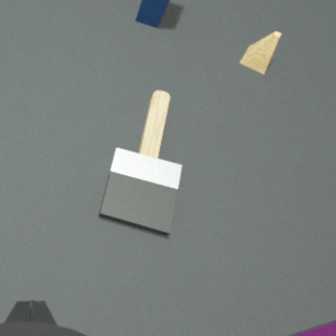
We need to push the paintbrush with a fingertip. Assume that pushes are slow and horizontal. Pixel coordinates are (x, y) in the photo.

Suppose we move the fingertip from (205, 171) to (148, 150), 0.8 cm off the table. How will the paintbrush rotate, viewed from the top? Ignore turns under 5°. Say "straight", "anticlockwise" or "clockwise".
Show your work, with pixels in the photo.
In the photo, it goes mostly left.
The center of mass is at (144, 169).
The push's line passes above the center of mass.
Pushing left, above the center of mass, turns it counterclockwise.
Answer: anticlockwise
